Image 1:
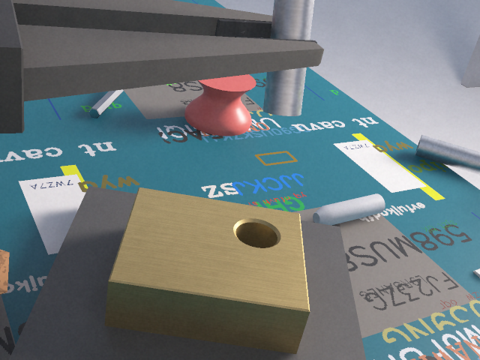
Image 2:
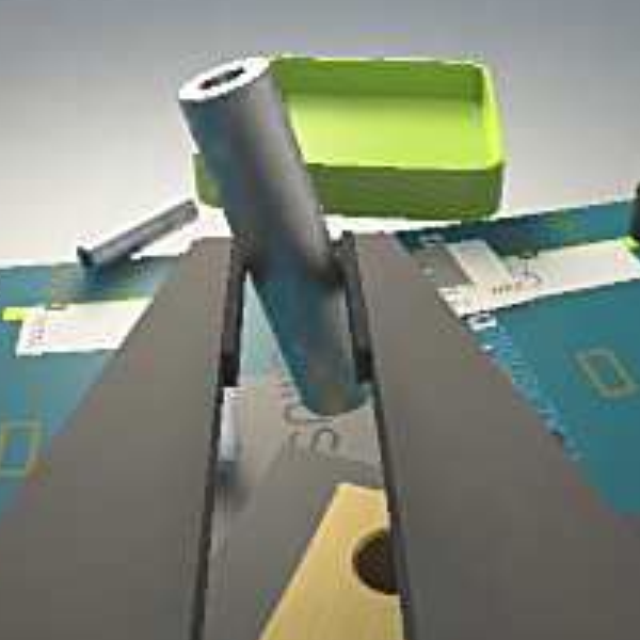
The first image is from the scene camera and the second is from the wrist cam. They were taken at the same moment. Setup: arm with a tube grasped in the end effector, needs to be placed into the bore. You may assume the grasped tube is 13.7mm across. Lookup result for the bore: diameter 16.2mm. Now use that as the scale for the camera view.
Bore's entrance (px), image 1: (257, 232)
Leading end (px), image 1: (281, 112)
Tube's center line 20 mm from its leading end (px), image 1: (288, 55)
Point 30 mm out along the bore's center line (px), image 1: (273, 165)
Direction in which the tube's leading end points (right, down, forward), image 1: [-0.09, 0.96, 0.27]
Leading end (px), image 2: (340, 387)
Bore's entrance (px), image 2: (396, 560)
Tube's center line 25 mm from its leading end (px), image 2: (294, 269)
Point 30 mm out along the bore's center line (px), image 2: (408, 464)
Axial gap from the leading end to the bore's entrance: 44.6 mm
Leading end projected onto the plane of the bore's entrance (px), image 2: (336, 543)
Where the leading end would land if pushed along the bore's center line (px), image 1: (258, 213)

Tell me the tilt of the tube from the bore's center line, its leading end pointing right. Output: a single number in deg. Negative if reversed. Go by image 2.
+16

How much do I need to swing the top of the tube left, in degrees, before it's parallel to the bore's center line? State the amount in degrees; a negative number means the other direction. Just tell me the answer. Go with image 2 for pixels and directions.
-16

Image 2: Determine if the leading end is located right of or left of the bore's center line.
Left

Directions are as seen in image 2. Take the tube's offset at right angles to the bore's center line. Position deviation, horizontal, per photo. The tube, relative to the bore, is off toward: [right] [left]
Left

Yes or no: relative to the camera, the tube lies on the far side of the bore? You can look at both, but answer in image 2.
Yes

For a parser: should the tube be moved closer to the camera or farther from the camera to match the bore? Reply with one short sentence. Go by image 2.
It should be moved closer to the camera.
